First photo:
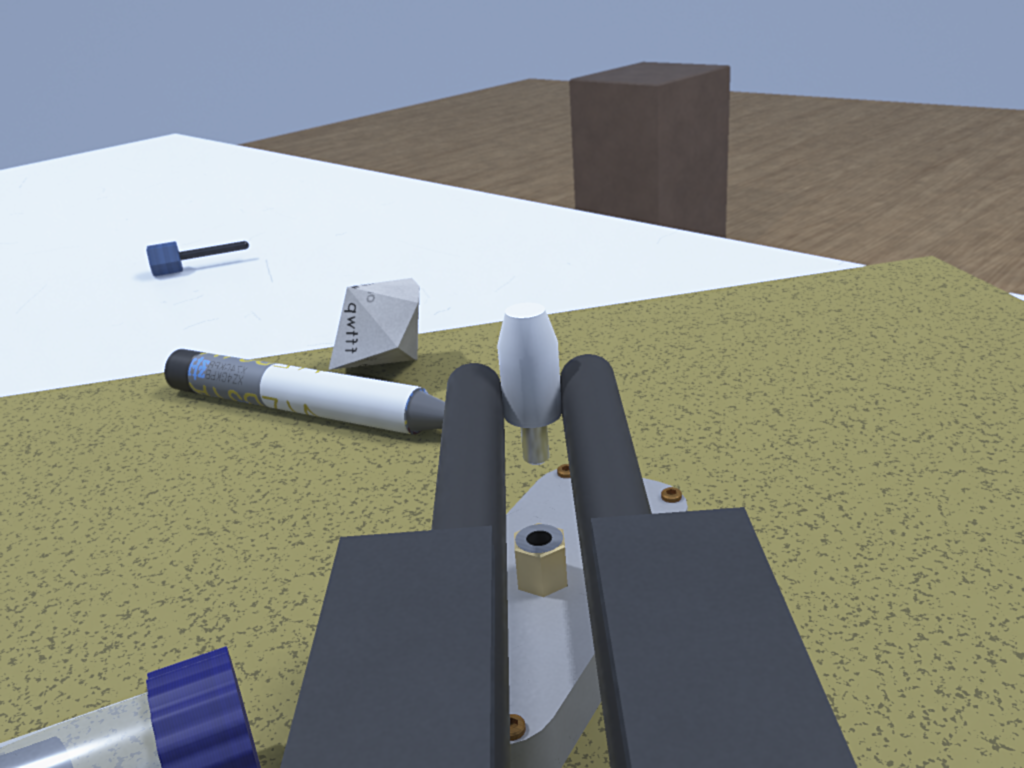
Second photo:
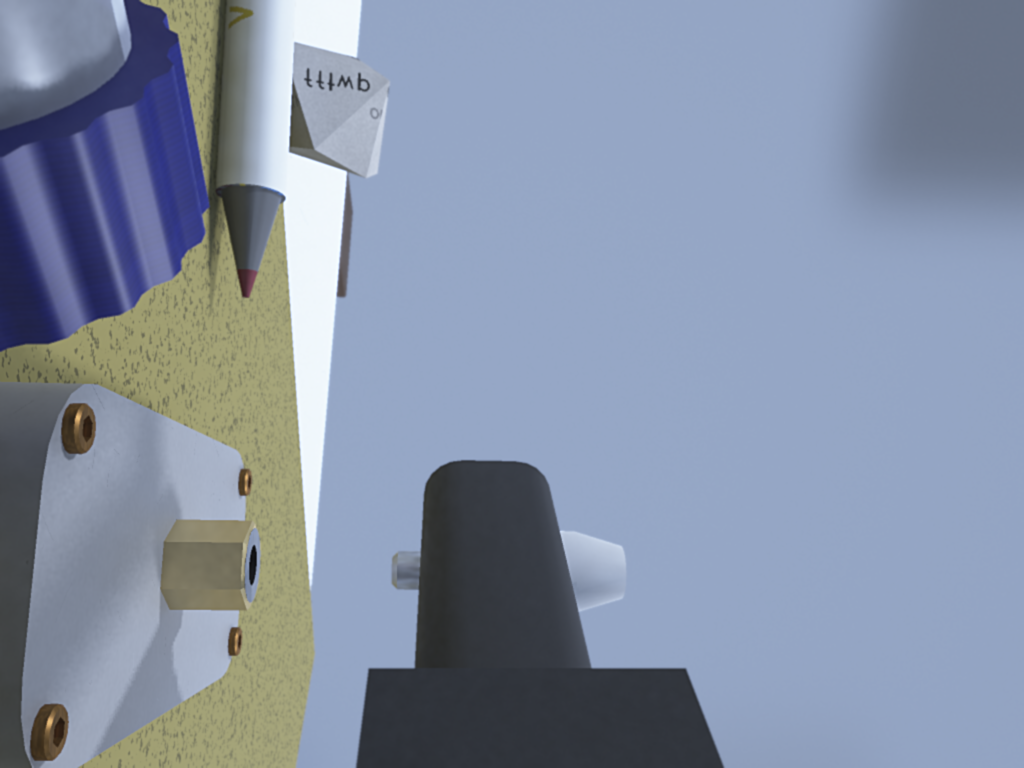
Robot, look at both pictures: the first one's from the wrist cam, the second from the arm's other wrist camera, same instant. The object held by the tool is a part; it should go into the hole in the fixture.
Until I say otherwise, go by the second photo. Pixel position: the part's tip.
(392, 570)
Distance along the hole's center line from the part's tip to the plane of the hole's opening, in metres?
0.0197 m
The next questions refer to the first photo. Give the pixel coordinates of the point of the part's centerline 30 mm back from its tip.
(526, 327)
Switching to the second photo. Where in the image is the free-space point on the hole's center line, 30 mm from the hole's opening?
(463, 567)
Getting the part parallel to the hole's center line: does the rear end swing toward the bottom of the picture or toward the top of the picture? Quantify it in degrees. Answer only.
0 deg
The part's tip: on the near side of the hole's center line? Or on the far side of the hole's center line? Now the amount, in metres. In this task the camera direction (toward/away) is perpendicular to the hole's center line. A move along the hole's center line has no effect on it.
far side, 0.0005 m
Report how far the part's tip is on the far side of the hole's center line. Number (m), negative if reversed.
0.0005
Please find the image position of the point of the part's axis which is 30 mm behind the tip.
(596, 572)
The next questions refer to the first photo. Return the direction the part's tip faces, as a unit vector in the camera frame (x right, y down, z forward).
[0.08, 0.89, 0.45]
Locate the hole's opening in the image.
(539, 538)
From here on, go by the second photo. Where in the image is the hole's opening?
(252, 565)
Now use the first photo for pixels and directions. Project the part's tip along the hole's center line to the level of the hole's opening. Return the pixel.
(542, 537)
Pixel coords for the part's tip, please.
(536, 460)
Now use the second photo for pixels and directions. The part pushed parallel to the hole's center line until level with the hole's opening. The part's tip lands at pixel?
(253, 568)
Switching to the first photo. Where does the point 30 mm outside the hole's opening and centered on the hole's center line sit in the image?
(529, 417)
